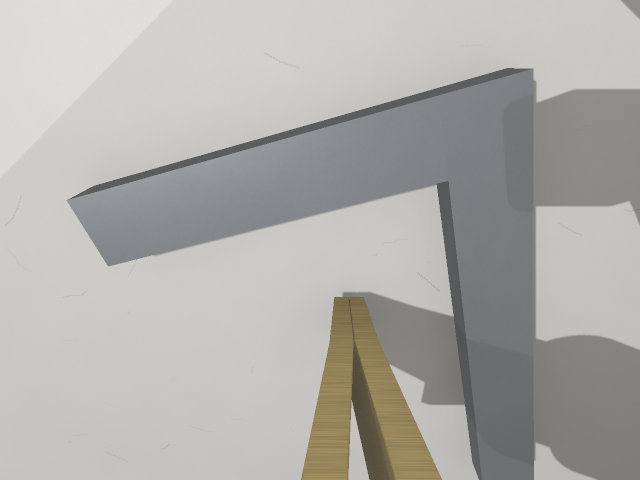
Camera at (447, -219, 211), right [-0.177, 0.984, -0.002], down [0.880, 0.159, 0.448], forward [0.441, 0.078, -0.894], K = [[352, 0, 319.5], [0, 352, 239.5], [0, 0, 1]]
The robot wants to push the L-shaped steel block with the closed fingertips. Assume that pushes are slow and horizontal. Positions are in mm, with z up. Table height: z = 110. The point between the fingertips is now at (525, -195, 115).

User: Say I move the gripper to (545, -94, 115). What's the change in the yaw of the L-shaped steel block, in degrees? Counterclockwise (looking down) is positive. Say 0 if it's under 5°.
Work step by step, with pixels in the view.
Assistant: The push goes from (347, 324) to (588, 399).
In the view, it goes mostly right.
The center of mass is at (416, 285).
The push's line passes below the center of mass.
Pushing right, below the center of mass, turns it counterclockwise.
Answer: 22

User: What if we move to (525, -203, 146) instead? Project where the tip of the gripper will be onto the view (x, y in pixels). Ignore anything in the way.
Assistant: (327, 397)
